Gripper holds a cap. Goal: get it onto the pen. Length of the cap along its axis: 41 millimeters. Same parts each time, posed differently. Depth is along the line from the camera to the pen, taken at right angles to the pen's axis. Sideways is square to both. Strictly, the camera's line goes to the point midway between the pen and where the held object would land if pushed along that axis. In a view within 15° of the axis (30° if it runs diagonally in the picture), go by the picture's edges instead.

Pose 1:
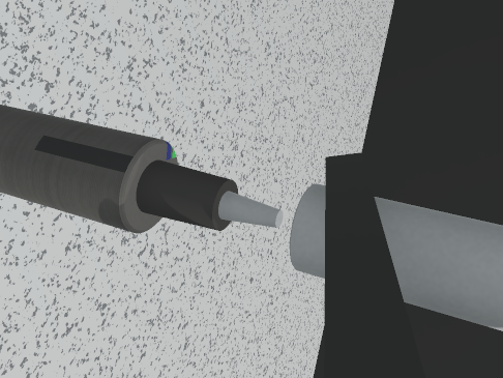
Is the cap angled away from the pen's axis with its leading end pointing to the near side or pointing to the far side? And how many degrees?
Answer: 0 degrees
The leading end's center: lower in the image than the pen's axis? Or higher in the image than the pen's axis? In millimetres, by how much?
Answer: 0.0 mm
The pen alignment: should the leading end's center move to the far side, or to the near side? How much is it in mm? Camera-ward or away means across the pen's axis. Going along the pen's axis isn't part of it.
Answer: 0.0 mm
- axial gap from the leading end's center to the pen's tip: 4.7 mm

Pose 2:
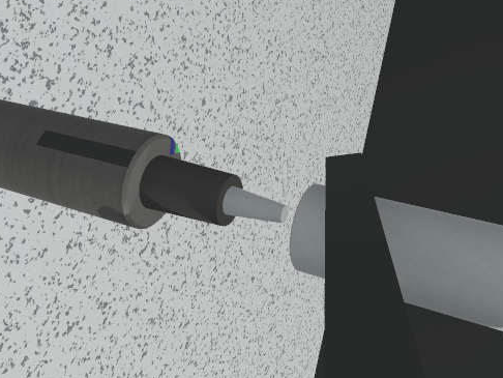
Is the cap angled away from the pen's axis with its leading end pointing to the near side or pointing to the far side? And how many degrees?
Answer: 0 degrees
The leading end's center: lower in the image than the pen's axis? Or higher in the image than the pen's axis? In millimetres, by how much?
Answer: 0.9 mm lower
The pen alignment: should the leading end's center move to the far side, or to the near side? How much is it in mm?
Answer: 1.2 mm to the near side
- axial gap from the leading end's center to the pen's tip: 3.5 mm

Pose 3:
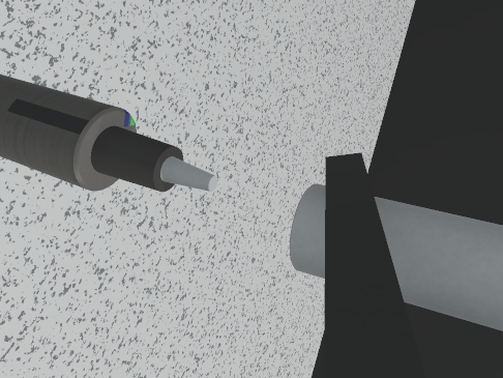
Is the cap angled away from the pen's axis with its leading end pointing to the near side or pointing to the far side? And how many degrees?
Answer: 2 degrees to the near side
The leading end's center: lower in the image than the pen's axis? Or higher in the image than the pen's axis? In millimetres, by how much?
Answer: 1.7 mm lower
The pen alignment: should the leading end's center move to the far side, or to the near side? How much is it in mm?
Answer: 1.3 mm to the far side
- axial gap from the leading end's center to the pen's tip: 19.4 mm

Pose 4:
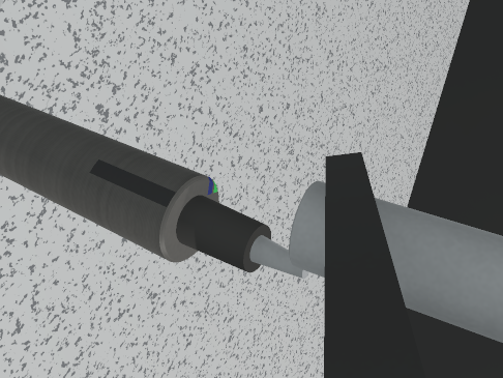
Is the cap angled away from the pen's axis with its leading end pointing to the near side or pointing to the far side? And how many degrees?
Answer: 8 degrees to the near side
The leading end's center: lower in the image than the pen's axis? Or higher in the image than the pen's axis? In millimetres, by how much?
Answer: 6.6 mm higher
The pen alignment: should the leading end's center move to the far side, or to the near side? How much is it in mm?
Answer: 9.5 mm to the far side
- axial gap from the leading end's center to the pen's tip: 1.4 mm

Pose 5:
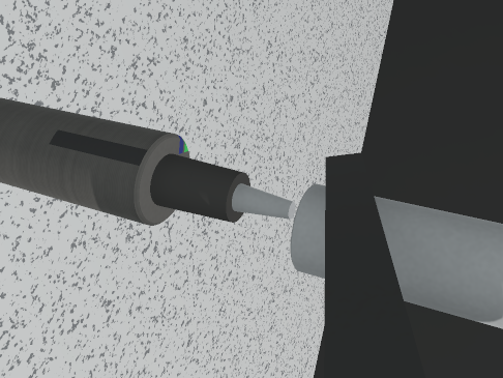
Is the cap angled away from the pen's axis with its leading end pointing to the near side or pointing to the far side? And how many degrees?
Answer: 0 degrees
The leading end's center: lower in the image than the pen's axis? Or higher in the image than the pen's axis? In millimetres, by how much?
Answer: 1.8 mm lower
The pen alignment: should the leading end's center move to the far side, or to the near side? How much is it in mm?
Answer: 2.1 mm to the far side
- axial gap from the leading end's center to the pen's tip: 3.9 mm

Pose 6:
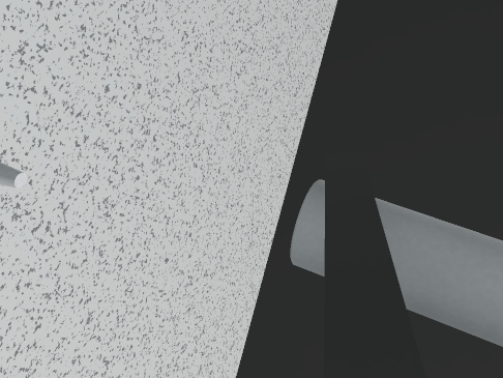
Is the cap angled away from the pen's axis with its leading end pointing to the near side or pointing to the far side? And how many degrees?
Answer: 7 degrees to the near side
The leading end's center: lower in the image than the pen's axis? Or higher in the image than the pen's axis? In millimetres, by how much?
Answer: 6.3 mm higher
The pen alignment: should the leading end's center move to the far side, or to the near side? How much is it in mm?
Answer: 4.9 mm to the near side
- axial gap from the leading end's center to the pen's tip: 51.9 mm

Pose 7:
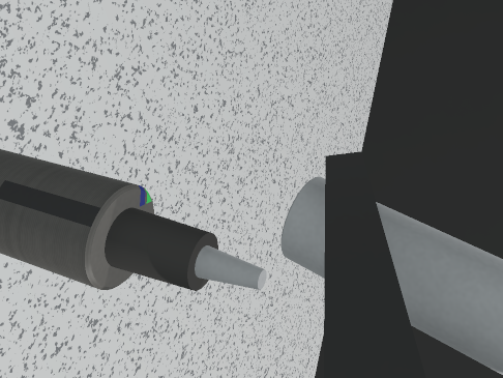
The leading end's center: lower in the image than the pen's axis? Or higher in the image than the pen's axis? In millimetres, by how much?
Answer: 10.0 mm higher
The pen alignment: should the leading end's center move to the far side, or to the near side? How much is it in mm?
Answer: 6.4 mm to the near side
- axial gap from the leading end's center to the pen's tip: 1.3 mm

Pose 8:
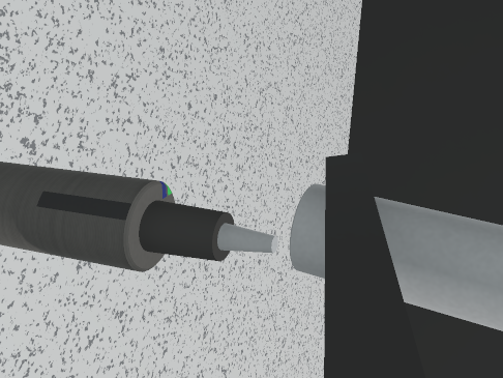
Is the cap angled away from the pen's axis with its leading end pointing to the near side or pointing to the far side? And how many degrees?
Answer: 0 degrees
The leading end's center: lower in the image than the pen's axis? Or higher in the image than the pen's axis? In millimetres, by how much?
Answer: 3.5 mm higher
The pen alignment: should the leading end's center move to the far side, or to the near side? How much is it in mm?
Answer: 9.1 mm to the far side
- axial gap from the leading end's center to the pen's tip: 8.7 mm
